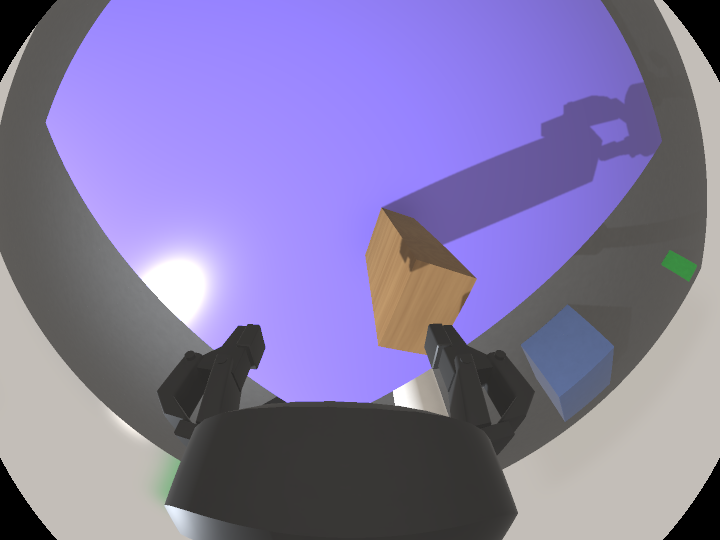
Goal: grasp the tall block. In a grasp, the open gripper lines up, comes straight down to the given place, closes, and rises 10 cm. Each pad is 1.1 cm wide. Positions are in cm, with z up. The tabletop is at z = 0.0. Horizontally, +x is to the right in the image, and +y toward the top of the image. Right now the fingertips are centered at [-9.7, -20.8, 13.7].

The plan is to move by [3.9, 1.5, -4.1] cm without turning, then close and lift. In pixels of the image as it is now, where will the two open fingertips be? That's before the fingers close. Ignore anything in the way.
[348, 267] and [472, 267]

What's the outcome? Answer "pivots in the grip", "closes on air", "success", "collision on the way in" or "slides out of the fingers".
success
